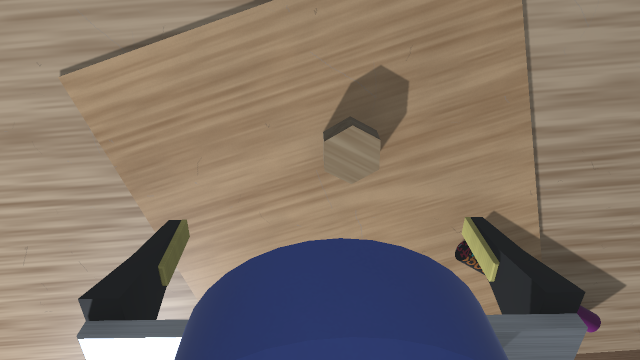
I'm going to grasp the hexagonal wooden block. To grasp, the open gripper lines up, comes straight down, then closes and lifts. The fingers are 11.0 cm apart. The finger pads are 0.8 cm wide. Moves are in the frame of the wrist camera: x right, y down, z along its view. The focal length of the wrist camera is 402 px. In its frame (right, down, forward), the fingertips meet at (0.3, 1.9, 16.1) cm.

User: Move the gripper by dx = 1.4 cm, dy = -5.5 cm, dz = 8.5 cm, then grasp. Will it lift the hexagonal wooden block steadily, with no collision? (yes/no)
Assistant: no
